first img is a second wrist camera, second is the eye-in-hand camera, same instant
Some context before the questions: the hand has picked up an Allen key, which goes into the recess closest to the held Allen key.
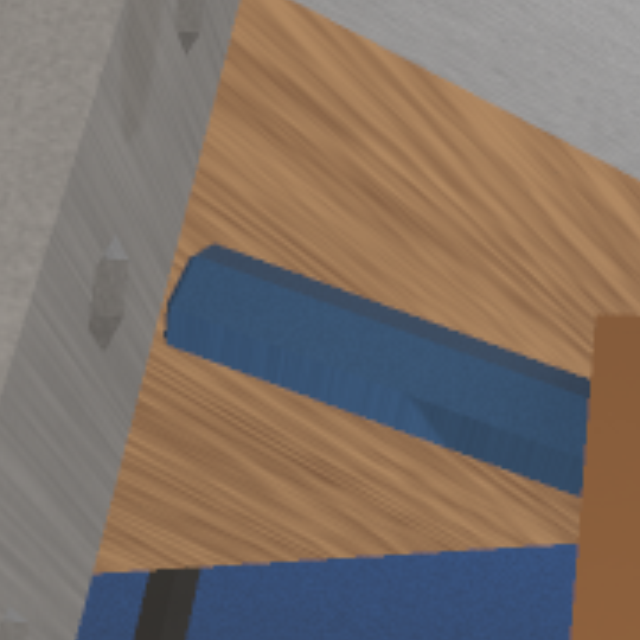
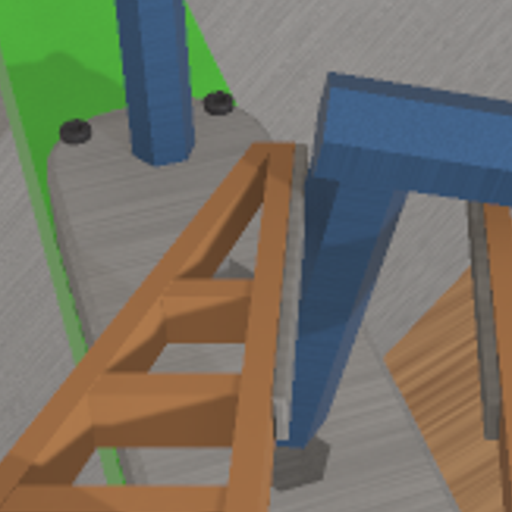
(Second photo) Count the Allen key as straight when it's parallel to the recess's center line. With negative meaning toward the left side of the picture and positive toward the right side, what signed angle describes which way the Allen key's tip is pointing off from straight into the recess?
-10°
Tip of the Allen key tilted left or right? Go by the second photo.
Left
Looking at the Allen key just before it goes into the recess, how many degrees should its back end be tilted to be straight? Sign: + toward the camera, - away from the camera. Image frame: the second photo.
-12°
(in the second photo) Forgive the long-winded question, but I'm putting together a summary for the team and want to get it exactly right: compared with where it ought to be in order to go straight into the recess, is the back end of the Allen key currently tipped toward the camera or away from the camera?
Toward
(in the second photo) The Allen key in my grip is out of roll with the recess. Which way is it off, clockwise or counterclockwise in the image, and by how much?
Clockwise, by 21°.
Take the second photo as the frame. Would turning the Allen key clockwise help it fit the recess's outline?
No.
